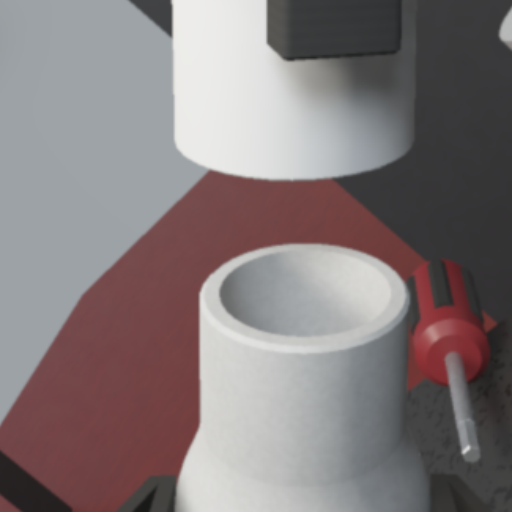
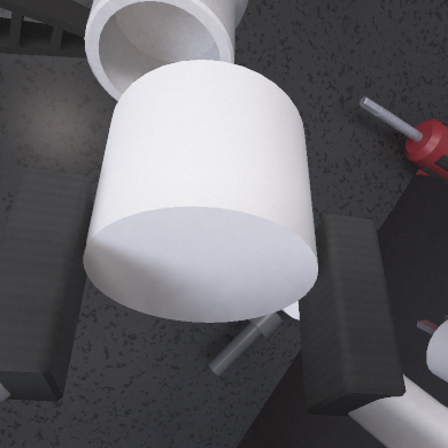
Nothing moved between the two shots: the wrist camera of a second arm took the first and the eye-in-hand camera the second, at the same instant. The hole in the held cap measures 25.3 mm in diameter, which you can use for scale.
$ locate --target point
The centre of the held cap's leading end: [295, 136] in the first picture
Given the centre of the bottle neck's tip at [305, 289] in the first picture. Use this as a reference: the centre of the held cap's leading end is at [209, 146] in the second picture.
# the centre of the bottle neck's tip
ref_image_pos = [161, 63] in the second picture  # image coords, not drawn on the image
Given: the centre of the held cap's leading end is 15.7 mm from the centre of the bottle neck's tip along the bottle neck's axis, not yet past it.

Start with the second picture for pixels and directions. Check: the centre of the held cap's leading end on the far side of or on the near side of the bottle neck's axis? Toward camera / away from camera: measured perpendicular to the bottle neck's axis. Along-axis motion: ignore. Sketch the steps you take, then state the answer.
The second picture: leading end at [209, 146], bottle neck at [161, 63]
The first picture: leading end at [295, 136], bottle neck at [305, 289]
Let g be the gap along the axis, d the offset away from the second picture's camera, and s the offset to the right in the second picture
s ≈ 8.9 mm
In the second picture it looks 9.8 mm out along the axis: 0.59 g + 0.81 d - 0.07 s = 9.8
In the first picture it looks 18.0 mm out along the axis: 0.88 g + 0.15 d + 0.45 s = 18.0
Solving: g = 15.7 mm, d = 1.5 mm
Answer: Far side
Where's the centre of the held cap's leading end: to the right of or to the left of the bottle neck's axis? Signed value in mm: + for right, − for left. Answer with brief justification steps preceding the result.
Leading end at [209, 146], bottle neck at [161, 63]
Gap along the axis ≈ 15.7 mm
Pushed straight on, it lands at [212, 80]
Its miss has a component of 52.8 px right
Scale that way ≈ 5.93 px/mm
Offset = 52.8 / 5.93 = 8.9 mm
Answer: 8.9
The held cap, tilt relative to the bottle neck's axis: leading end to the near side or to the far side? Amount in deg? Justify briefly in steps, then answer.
Leading end at [209, 146]
20 mm back along its center line: [203, 254]
If it were straight, that would be at [203, 254]
The difference has a component of 0.4 px to the near side
At about 3.93 px/mm, that's 0.4 / 3.93 = 0.1 mm
Its back end leans asin(0.1 / 20) = 0° that way
Answer: 0 degrees
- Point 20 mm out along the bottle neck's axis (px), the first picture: [306, 125]
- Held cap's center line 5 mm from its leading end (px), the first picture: [295, 97]
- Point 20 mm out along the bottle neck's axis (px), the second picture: [148, 151]
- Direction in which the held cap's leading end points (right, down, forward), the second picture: [0.00, -0.87, 0.49]
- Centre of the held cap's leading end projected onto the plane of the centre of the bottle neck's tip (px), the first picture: [294, 254]
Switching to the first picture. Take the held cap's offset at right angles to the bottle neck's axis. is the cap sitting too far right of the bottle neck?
no
